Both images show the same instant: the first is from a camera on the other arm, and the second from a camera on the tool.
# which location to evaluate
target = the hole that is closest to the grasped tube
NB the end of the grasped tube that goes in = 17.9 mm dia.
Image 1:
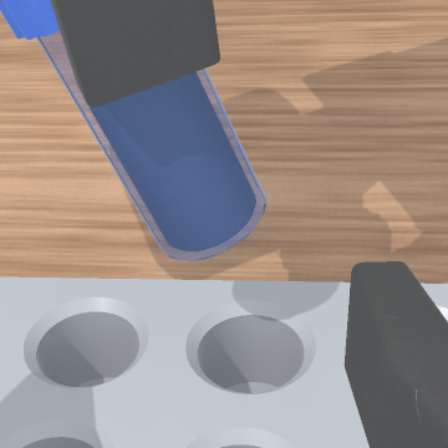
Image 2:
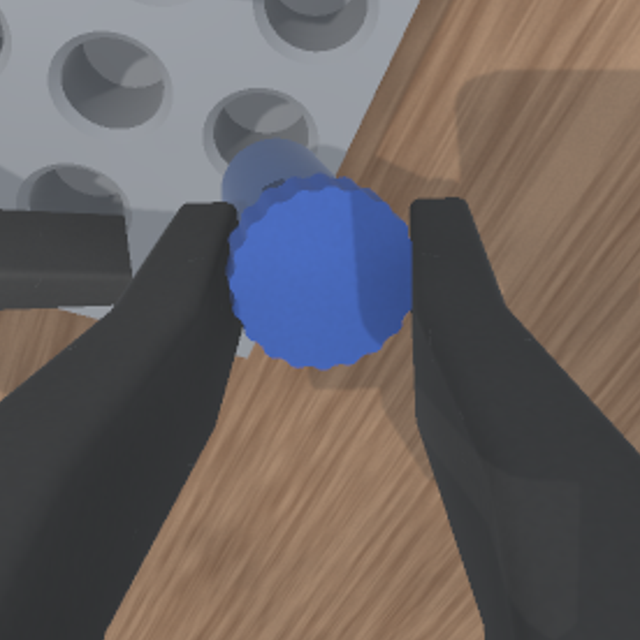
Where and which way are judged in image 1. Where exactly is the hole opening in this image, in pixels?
(250, 344)

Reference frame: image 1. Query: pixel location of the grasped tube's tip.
(214, 225)

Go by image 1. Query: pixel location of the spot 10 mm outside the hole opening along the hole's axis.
(248, 302)

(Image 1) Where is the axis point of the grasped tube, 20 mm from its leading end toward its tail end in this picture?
(156, 116)

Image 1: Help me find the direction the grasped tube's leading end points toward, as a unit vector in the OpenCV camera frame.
[0.42, 0.72, 0.55]

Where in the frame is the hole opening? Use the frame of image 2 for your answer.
(260, 140)

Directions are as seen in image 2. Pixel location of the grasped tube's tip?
(274, 190)

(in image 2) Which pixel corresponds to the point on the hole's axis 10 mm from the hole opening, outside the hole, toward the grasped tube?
(258, 167)

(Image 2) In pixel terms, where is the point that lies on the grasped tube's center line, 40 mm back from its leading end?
(318, 264)

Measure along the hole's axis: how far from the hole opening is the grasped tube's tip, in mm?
24 mm

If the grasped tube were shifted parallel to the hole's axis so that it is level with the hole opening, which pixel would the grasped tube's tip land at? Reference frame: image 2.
(278, 122)

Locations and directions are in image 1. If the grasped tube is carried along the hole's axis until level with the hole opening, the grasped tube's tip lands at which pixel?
(222, 336)

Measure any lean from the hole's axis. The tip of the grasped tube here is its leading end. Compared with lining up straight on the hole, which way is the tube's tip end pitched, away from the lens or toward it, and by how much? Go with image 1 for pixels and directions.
Toward the lens, 4°

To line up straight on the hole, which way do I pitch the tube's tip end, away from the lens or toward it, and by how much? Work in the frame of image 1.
Away from the lens, 4°

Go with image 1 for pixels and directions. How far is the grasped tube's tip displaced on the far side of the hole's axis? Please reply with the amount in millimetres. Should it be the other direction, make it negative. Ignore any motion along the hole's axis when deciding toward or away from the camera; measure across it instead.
2

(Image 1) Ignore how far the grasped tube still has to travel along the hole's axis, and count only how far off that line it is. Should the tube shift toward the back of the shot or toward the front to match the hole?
Toward the front
